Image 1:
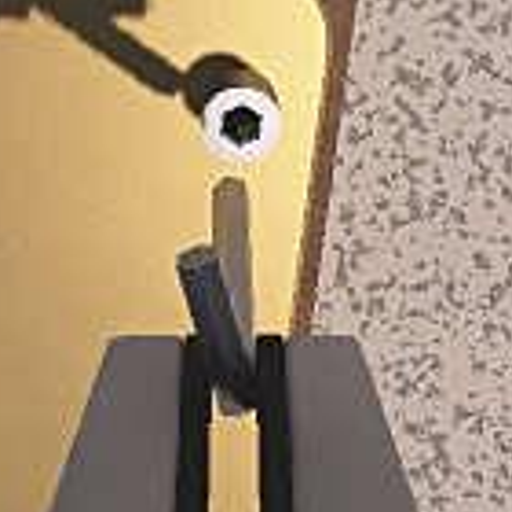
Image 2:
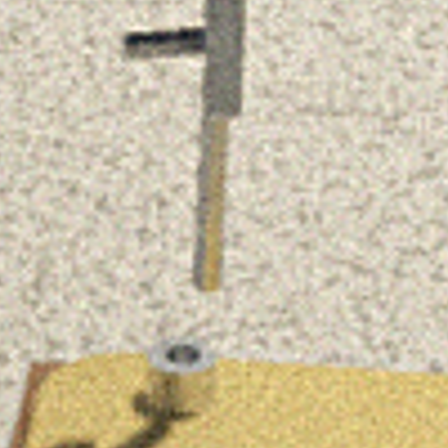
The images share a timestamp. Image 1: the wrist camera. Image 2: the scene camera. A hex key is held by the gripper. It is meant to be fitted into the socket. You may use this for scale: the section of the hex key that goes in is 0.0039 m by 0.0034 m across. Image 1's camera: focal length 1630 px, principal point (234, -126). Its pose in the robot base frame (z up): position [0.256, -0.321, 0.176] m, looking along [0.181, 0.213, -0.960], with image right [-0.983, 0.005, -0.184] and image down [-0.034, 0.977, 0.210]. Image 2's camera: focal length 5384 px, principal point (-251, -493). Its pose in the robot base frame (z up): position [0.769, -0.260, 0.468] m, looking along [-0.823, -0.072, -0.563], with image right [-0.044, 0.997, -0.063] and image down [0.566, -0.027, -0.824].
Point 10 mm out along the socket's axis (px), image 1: (242, 163)
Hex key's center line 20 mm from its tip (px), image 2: (214, 142)
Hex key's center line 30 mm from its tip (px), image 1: (233, 355)

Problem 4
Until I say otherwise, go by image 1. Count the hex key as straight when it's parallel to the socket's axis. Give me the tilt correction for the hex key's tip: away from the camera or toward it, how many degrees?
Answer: Away from the camera, 2°

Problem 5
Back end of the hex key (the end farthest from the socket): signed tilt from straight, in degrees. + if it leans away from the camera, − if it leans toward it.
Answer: 2°
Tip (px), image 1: (231, 191)
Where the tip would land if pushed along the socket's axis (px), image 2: (206, 359)

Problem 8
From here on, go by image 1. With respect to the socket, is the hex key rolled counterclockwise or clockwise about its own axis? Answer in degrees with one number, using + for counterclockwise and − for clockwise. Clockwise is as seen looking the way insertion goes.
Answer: 21

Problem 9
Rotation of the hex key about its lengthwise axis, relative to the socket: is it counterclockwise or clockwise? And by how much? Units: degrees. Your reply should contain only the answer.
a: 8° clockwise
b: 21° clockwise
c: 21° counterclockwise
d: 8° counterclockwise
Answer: c
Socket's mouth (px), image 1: (241, 125)
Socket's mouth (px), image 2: (182, 354)
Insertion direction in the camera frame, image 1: [-0.01, -0.24, 0.97]
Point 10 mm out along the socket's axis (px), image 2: (182, 283)

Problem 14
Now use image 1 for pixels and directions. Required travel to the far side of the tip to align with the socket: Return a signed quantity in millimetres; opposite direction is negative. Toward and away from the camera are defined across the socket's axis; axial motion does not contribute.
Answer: -3

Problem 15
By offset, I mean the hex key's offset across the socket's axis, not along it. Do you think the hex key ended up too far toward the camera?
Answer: No
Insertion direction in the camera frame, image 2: [0.03, 0.92, 0.39]
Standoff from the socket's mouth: 10 mm
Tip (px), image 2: (207, 287)
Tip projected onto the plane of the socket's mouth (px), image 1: (230, 151)

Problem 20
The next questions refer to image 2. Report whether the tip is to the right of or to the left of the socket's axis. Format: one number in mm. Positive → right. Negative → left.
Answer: 3

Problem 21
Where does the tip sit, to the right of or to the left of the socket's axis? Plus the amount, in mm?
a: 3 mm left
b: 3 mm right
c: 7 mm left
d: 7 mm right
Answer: b

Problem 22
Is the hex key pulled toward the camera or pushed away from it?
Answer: pulled

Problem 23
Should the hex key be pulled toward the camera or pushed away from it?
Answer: pushed
